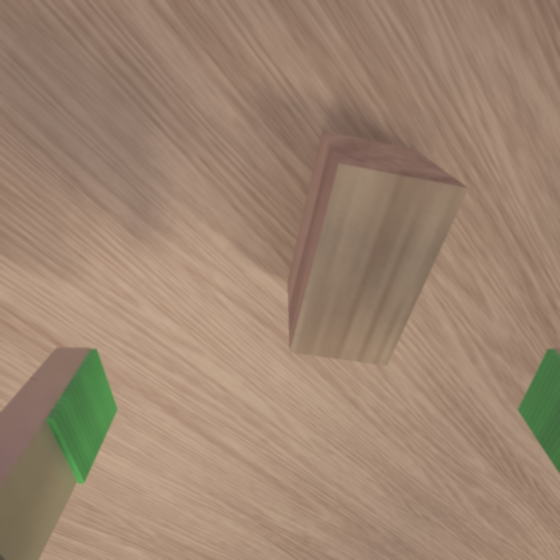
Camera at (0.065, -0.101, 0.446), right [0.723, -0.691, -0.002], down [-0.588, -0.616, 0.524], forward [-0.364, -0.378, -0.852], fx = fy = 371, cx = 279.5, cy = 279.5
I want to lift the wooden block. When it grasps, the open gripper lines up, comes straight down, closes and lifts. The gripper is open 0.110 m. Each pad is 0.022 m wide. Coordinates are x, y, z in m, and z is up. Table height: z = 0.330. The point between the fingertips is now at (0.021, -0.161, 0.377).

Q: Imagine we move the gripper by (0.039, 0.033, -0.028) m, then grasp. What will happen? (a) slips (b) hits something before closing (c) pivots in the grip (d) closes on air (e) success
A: e

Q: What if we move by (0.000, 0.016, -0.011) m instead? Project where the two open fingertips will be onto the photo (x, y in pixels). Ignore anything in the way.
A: (73, 320) and (481, 320)

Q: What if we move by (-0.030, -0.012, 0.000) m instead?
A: (87, 448) and (452, 448)

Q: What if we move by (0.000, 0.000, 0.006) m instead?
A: (98, 399) and (545, 399)

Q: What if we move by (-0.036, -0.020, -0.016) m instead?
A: (120, 425) and (432, 425)
